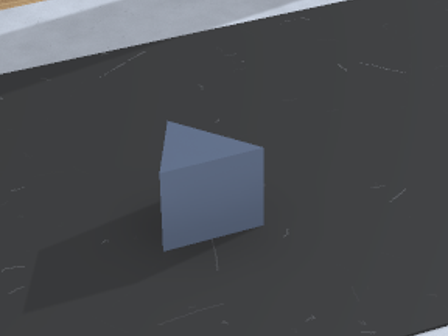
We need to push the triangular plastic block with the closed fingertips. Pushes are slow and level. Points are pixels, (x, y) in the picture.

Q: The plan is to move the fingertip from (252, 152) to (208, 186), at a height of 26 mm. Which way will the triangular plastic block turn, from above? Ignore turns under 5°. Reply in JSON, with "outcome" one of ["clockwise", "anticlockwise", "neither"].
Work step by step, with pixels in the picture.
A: In the picture, it goes mostly left.
The center of mass is at (198, 186). Projected to the push's height, it's at (197, 177).
The push's line passes below the center of mass.
Pushing left, below the center of mass, turns it clockwise.
Answer: {"outcome": "clockwise"}
